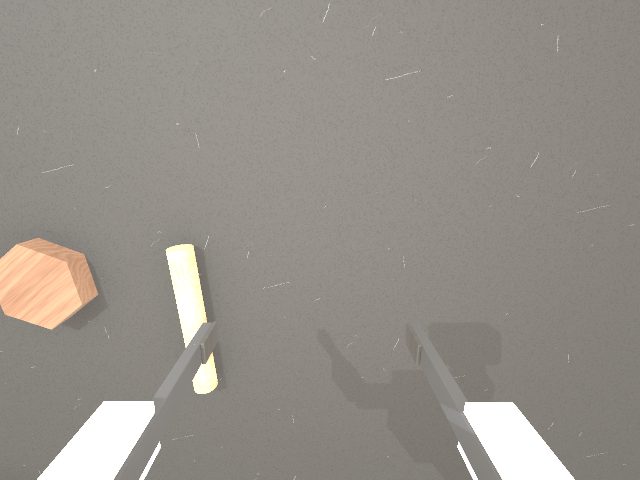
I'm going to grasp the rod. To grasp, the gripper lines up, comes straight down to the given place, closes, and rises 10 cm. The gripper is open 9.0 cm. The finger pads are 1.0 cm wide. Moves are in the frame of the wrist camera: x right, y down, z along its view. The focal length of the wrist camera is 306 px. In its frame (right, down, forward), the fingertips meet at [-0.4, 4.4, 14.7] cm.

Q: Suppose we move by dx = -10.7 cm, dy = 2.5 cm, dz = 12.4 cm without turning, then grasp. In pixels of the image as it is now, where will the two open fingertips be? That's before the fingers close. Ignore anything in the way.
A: [144, 317] and [246, 318]

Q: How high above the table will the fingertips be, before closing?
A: 0.8 cm

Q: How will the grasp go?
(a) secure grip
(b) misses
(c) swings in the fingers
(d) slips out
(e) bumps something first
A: a

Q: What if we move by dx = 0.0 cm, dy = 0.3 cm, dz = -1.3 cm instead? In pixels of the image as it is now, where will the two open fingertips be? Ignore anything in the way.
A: [208, 345] and [413, 346]

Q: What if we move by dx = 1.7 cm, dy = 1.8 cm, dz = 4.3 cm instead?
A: [268, 338] and [412, 339]

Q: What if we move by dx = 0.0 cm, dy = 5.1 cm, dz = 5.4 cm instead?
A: [245, 384] and [382, 385]

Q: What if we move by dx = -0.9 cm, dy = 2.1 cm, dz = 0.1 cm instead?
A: [199, 374] and [385, 374]
